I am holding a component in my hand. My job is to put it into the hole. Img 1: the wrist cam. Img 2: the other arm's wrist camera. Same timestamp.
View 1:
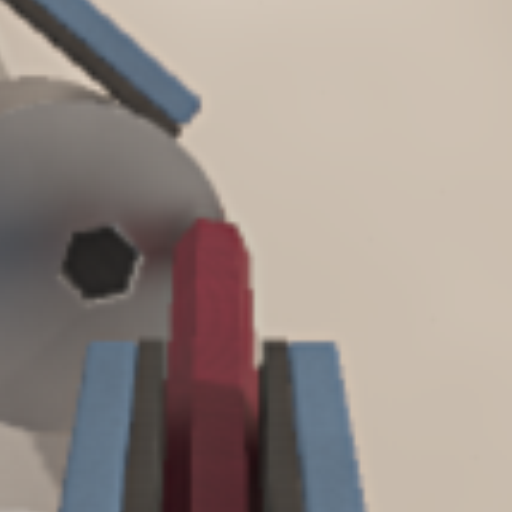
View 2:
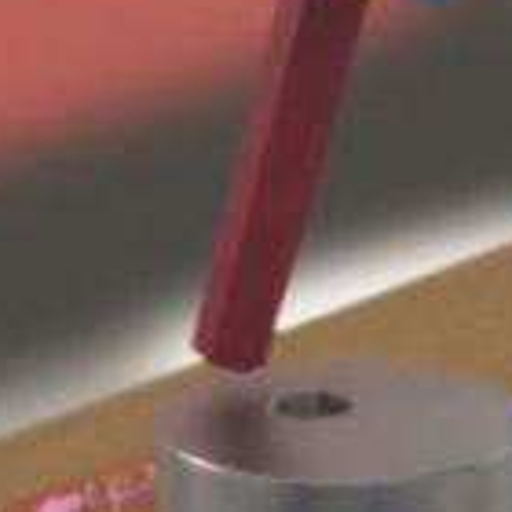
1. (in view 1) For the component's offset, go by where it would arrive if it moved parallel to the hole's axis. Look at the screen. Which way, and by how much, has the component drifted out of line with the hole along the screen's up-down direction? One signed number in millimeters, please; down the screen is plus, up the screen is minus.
-1.8 mm

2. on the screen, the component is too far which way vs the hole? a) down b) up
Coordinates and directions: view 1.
b

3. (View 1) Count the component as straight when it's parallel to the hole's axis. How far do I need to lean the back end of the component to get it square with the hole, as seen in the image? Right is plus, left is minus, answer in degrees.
12°

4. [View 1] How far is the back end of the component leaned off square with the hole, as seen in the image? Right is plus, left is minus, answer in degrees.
-12°

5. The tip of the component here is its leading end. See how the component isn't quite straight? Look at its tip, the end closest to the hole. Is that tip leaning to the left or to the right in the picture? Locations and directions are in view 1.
Right

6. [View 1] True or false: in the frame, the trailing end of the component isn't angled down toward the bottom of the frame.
False

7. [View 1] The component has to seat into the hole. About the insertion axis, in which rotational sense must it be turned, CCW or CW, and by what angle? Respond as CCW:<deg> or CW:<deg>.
CCW:17

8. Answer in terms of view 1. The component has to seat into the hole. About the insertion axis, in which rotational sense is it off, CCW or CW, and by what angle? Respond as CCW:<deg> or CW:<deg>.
CW:17

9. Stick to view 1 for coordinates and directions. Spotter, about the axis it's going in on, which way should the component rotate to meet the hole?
Counterclockwise

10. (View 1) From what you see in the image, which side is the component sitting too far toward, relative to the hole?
The right
